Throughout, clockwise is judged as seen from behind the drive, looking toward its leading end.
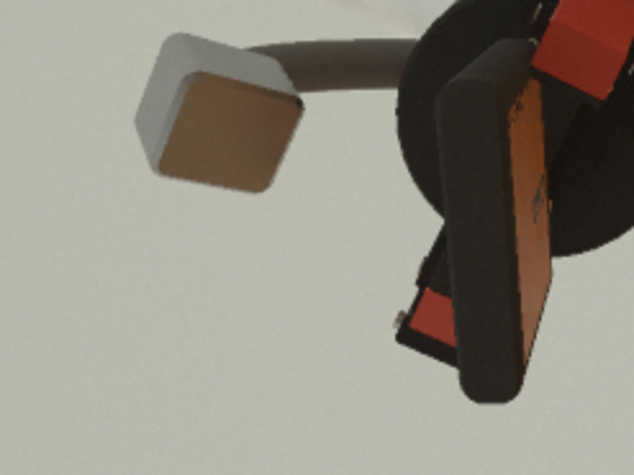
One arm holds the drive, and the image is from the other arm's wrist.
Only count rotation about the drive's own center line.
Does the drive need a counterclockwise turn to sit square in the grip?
yes
